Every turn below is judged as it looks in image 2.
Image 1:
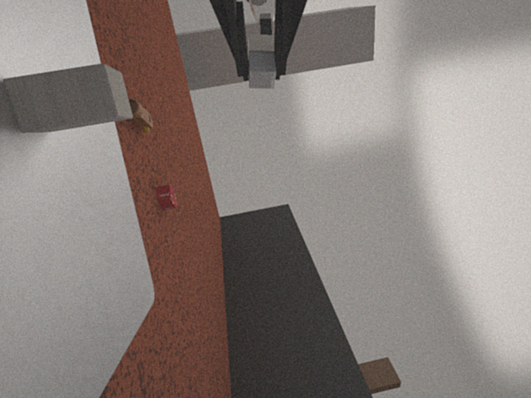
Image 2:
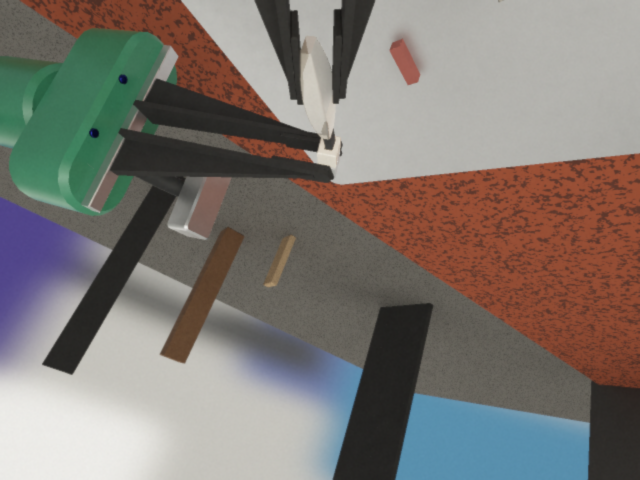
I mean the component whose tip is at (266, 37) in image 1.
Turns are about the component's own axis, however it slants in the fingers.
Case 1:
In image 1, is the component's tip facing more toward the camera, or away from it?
Toward
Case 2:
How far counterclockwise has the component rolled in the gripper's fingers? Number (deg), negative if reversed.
-17
